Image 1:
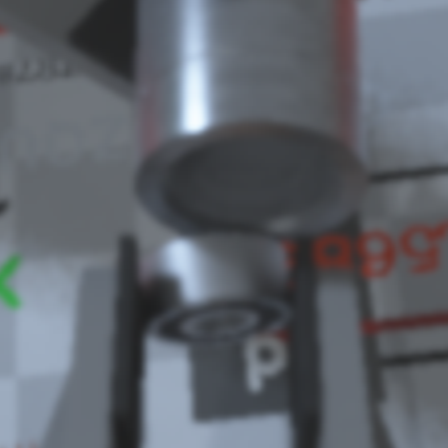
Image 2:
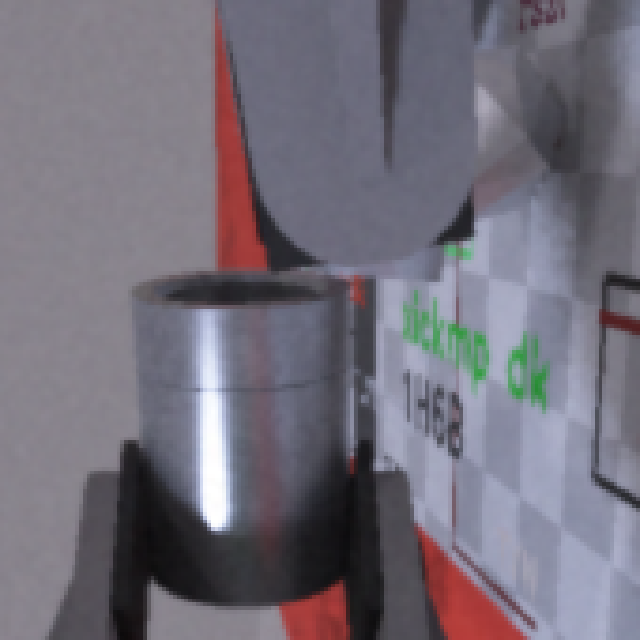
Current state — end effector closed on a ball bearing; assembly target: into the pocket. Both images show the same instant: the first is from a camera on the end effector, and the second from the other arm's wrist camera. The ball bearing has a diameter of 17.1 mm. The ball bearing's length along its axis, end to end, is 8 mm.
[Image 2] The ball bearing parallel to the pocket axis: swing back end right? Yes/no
no

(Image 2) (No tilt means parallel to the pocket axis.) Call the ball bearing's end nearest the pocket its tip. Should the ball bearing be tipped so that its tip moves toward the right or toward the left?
Its tip should move toward the right.
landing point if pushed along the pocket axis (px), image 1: (211, 249)

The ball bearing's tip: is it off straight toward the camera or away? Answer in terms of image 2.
Toward, by 8°.

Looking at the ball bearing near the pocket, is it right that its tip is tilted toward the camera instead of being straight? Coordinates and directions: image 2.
Yes
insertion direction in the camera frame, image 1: [-0.01, -0.91, 0.42]
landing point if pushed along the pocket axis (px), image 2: (362, 289)
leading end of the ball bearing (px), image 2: (363, 274)
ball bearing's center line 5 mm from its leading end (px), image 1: (217, 303)
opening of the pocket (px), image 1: (251, 188)

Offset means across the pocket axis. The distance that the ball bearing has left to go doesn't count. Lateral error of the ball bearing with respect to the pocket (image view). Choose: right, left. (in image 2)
Right

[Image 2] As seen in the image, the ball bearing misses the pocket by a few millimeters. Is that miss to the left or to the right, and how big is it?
To the right, 13.7 mm

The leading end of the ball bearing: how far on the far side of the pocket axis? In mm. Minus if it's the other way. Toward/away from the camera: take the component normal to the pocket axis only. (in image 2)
-3.2

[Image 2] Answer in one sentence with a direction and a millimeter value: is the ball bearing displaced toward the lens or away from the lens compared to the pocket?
It is displaced 3.2 mm toward the lens.
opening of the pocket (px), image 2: (240, 287)
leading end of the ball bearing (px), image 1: (211, 262)

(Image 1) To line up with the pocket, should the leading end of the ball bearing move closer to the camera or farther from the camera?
closer

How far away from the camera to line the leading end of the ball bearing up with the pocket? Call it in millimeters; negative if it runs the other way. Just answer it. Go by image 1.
-13.3
